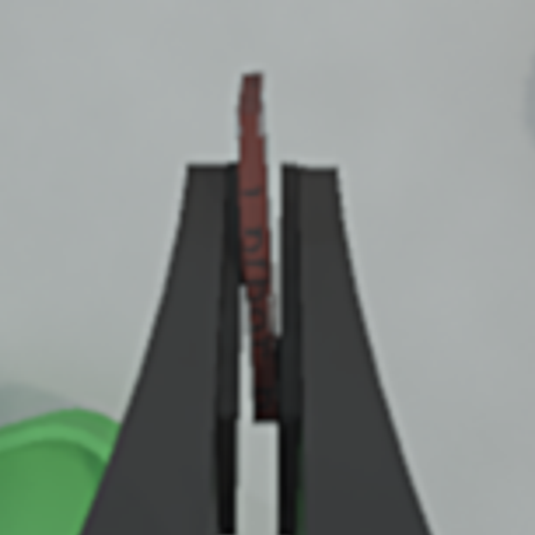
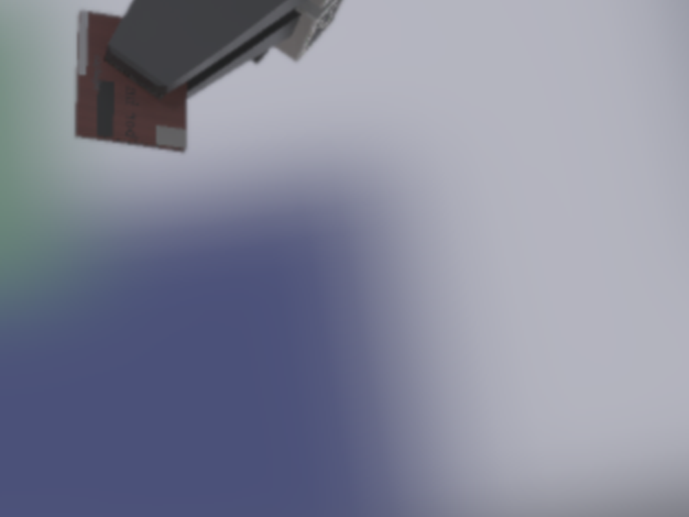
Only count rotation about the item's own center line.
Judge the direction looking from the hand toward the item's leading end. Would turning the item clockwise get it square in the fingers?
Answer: yes
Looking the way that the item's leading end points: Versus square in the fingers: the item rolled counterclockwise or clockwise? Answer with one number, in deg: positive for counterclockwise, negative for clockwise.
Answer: 4
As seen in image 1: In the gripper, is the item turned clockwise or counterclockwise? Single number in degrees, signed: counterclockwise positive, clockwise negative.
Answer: 4
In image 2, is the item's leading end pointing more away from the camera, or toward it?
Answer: toward
